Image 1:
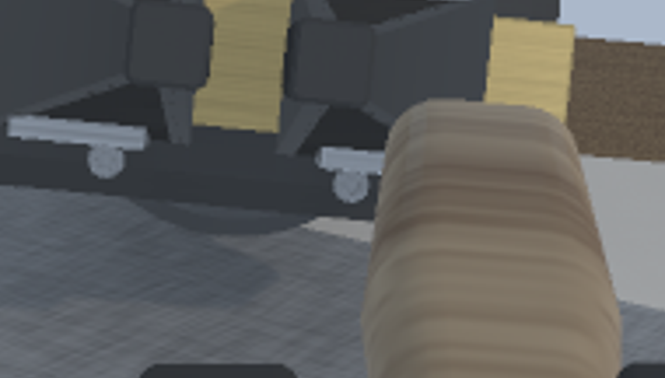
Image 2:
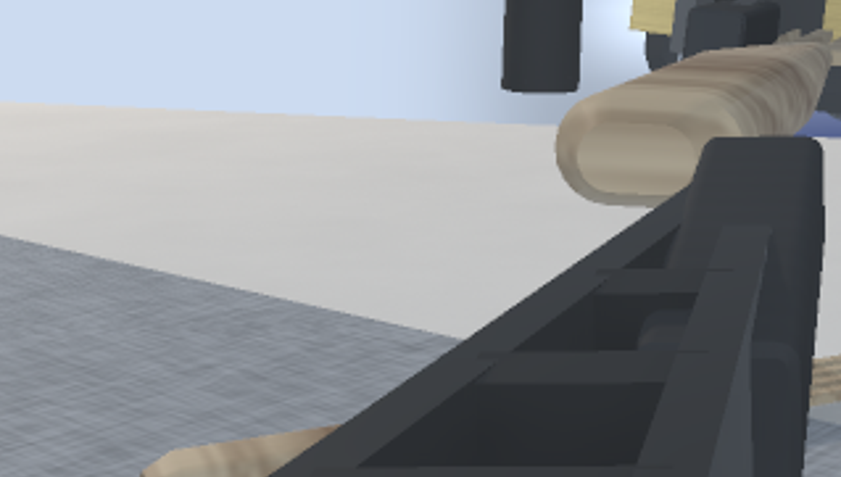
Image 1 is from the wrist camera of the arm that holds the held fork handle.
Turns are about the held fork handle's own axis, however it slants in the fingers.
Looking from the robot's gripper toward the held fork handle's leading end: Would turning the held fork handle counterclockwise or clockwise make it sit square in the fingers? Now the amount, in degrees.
Counterclockwise, 5.1 degrees
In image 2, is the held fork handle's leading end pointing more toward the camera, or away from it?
Toward
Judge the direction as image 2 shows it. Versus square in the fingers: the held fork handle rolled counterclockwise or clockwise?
Counterclockwise
